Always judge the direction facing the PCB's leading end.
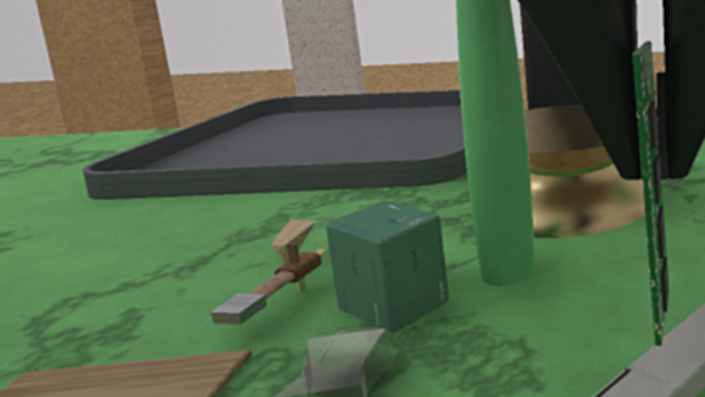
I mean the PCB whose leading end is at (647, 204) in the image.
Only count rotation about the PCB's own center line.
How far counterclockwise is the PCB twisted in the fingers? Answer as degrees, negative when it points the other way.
2
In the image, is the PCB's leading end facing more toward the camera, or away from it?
toward
